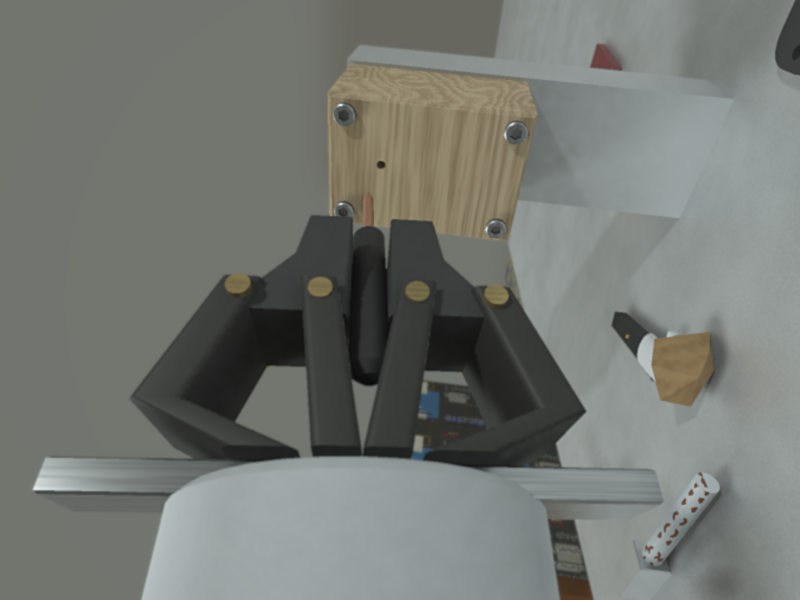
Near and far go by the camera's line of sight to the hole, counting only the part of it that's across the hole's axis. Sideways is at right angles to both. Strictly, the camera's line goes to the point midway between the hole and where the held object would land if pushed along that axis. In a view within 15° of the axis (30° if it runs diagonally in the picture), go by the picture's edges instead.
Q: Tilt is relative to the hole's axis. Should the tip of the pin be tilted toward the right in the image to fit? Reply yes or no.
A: yes

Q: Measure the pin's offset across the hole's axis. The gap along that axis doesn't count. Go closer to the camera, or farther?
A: Farther.

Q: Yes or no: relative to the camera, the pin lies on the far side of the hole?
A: No

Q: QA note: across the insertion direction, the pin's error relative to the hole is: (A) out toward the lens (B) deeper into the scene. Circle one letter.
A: A
